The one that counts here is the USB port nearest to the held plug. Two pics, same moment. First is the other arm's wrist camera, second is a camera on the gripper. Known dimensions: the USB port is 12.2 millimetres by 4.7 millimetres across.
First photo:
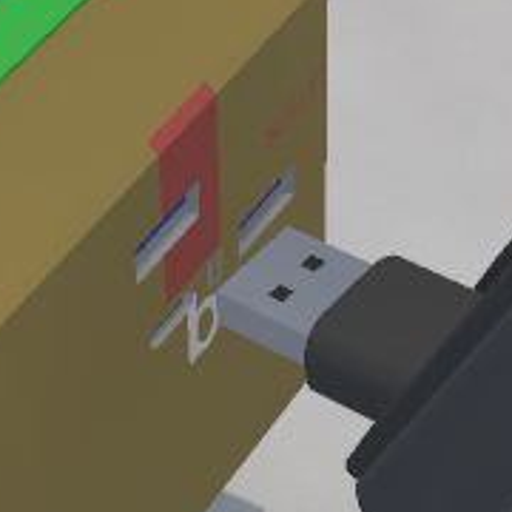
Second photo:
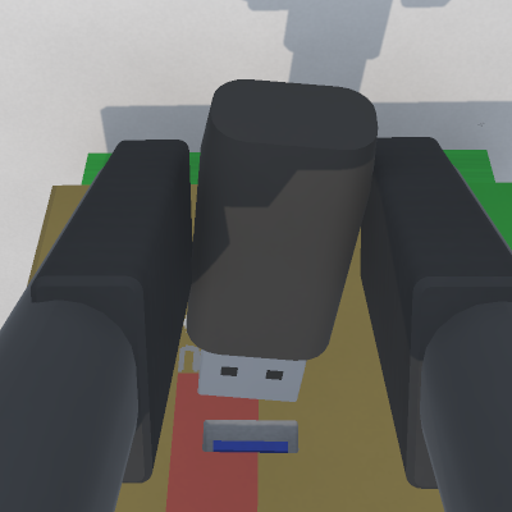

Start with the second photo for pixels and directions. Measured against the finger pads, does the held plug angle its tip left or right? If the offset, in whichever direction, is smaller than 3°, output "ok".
Left
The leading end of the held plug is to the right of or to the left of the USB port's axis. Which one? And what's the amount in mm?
0 mm
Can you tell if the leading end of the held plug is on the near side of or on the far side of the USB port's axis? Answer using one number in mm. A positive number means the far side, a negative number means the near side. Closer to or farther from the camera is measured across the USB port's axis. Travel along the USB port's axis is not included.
+1
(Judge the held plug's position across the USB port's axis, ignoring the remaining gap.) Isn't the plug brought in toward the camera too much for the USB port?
No
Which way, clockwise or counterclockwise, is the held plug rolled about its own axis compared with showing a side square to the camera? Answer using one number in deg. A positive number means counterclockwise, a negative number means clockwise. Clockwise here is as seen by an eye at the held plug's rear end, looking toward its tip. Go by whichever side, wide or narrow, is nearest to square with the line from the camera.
+7
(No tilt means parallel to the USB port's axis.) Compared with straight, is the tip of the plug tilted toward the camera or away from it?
The tip is tilted 3° away from the camera.
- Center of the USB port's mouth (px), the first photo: [168, 232]
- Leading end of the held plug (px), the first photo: [251, 273]
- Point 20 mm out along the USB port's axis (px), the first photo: [343, 299]
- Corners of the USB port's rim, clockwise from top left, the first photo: [198, 180], [199, 214], [137, 285], [134, 250]
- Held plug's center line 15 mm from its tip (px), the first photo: [376, 332]
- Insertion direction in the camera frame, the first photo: [-0.84, -0.32, 0.44]
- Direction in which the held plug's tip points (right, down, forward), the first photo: [-0.77, -0.36, 0.53]
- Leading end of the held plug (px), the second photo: [247, 383]
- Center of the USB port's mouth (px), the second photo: [250, 436]
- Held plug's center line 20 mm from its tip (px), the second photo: [265, 281]
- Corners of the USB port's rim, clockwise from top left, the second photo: [204, 419], [297, 420], [298, 453], [202, 451]
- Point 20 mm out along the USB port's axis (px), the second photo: [246, 340]
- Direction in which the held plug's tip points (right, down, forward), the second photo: [-0.06, 0.71, 0.70]
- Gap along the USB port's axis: 10 mm
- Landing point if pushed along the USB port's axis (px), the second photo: [249, 426]
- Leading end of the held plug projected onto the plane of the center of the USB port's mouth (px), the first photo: [169, 241]
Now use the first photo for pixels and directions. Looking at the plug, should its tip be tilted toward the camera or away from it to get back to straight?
toward
